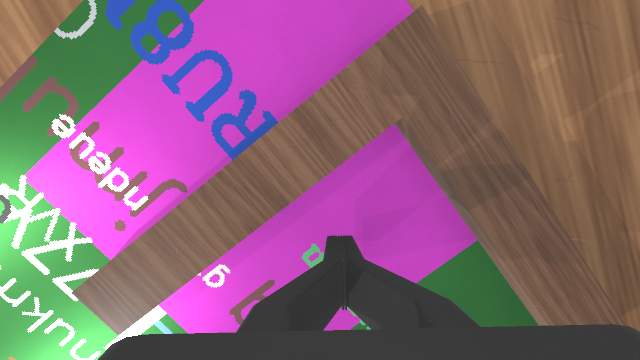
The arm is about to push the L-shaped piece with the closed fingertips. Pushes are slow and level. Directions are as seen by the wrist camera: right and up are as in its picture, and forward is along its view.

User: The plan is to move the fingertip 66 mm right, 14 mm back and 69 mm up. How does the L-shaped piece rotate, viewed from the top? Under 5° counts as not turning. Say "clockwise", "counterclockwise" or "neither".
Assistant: neither

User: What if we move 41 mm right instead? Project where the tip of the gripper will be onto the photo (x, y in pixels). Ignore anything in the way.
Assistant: (439, 256)
